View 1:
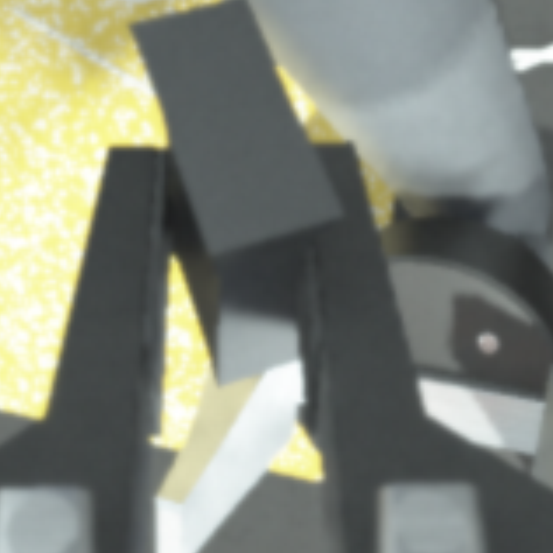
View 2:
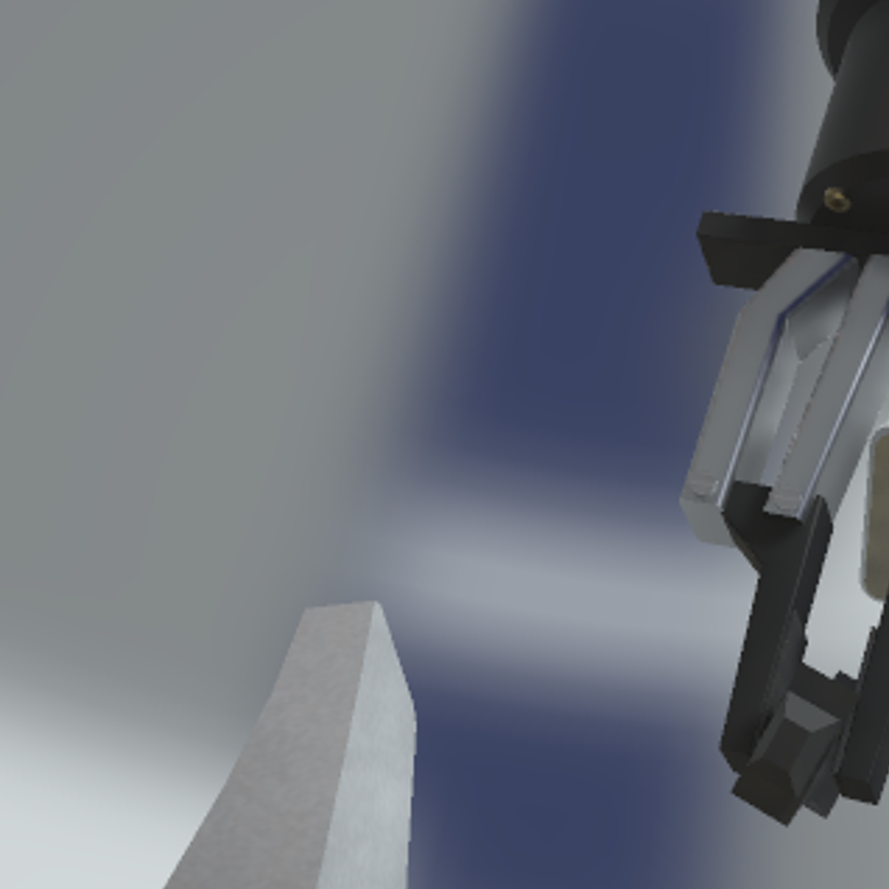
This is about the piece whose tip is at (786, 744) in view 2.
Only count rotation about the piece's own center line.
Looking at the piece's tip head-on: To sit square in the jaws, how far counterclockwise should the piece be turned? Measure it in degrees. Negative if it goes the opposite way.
17.6
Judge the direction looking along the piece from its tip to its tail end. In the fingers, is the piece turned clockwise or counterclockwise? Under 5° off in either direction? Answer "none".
Clockwise
